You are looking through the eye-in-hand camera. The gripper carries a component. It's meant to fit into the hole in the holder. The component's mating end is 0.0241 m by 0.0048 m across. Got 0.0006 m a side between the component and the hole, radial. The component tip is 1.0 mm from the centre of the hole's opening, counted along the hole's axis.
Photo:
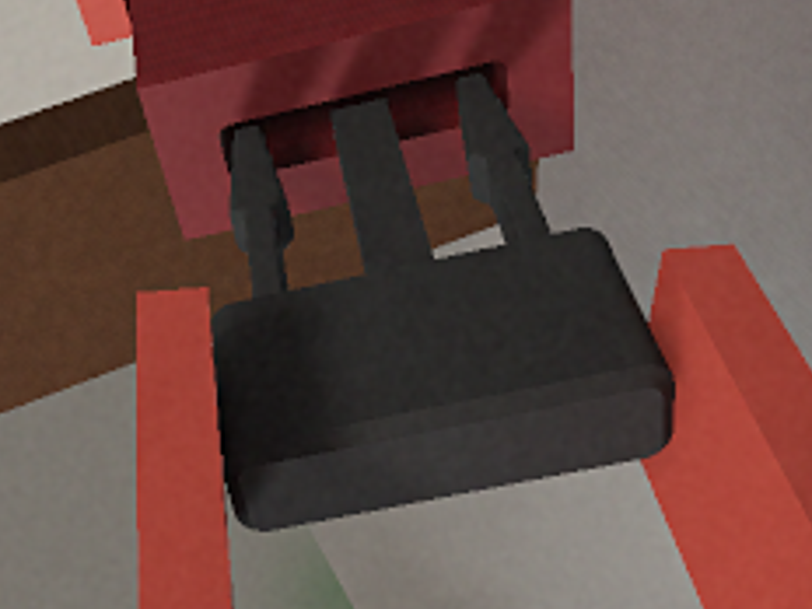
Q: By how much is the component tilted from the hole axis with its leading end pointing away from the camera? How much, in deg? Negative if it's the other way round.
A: 8.4
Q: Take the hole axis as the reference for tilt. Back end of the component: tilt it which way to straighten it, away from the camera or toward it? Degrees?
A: Away from the camera, 8.4°
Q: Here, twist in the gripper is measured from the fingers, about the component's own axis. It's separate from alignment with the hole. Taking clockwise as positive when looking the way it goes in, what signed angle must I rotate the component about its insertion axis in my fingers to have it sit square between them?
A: 9.1°
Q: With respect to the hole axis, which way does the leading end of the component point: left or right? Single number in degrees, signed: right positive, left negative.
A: 0.0
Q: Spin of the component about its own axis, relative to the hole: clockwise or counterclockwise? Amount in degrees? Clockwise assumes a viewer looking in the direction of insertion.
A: 0.0°
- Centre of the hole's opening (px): [364, 121]
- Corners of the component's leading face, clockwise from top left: [233, 130], [483, 72], [488, 123], [244, 178]
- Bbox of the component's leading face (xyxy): [233, 72, 488, 178]
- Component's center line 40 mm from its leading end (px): [441, 432]
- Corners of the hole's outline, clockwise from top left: [216, 127], [506, 58], [509, 115], [230, 181]
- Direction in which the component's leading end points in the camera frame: [-0.05, -0.68, 0.73]
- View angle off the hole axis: 37.7°
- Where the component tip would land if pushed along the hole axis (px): [359, 119]
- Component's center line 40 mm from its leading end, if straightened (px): [458, 489]
